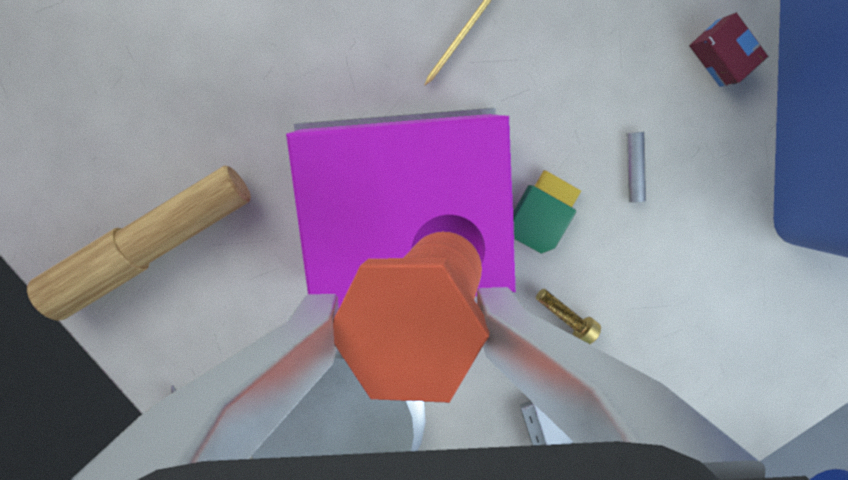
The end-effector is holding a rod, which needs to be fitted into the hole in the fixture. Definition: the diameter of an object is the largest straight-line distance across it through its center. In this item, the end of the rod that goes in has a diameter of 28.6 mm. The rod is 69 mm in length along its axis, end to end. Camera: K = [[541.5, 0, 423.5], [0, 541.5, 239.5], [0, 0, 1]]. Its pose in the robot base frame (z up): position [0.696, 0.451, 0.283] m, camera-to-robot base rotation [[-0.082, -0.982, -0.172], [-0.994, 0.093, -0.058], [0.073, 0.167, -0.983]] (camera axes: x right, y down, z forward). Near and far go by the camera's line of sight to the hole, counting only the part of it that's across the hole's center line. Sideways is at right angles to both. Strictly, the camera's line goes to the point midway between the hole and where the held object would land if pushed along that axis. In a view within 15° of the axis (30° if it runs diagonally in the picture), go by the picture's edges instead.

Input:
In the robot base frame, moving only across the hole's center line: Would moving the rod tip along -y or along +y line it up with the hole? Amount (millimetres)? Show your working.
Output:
Move right ≈ 4.4 mm, along [0.32, -0.95, 0.02]
Move to the far side ≈ 5.3 mm, along [-0.94, -0.32, -0.07]
y: 4.4 × -0.95 + 5.3 × -0.32 = -5.9 mm
Final answer: -y, 5.9 mm

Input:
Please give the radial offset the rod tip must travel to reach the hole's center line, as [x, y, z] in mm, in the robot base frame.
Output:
[-3.6, -5.9, -0.3]

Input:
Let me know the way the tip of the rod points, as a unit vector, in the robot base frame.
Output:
[0.02, -0.26, -0.97]

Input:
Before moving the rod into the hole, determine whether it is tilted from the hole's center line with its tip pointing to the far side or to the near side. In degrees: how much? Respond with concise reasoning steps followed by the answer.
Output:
Tip at [444, 268]
50 mm back along its center line: [418, 311]
If it were straight, that would be at [464, 317]
The difference has a component of 21.2 px to the near side
At about 3.19 px/mm, that's 21.2 / 3.19 = 6.6 mm
Its tail end leans asin(6.6 / 50) = 8° that way, so its tip points to the far side
Final answer: Far side, 8°

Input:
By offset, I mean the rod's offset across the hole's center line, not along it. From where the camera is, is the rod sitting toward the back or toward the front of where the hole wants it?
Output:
front

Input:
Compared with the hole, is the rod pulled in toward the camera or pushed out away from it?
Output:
Pulled in

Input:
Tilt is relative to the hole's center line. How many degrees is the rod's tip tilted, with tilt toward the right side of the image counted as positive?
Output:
13°
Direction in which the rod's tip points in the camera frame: [0.19, -0.20, 0.96]
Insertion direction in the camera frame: [-0.08, -0.24, 0.97]
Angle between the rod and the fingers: 14°
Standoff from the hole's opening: 36.8 mm
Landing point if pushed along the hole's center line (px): [434, 244]
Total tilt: 15°
